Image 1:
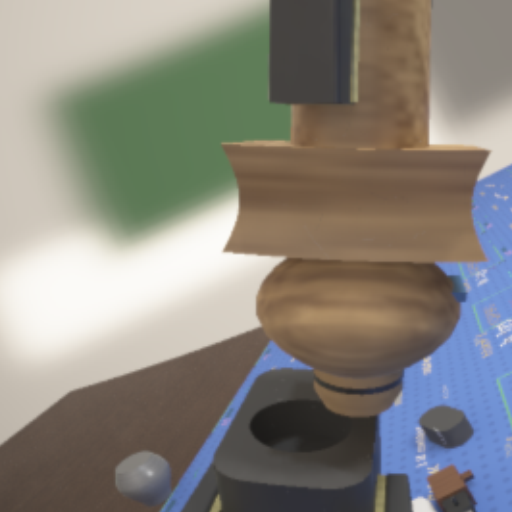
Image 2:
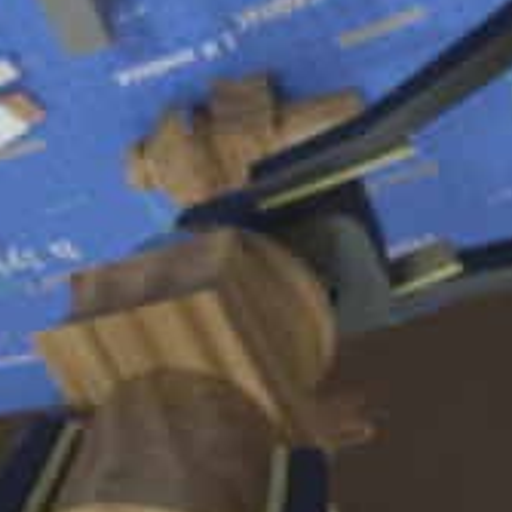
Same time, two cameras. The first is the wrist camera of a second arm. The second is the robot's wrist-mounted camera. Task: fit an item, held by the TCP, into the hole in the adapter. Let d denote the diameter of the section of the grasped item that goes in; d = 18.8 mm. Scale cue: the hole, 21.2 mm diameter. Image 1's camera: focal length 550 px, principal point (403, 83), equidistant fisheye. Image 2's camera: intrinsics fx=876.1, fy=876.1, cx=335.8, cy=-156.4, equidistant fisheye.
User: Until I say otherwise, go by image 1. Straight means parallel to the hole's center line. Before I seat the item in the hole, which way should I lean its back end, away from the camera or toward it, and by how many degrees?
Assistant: Toward the camera, by 2 degrees.
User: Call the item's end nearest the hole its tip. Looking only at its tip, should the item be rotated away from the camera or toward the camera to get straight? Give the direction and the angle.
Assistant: Away from the camera, 2°
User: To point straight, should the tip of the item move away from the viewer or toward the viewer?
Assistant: away
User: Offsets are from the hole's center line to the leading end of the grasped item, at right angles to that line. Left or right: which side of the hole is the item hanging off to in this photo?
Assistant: right
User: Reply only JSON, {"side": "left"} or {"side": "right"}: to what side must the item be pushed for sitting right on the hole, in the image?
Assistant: {"side": "left"}
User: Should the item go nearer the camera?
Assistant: Yes
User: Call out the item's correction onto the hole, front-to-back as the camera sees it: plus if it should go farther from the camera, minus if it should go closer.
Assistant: -4.5 mm
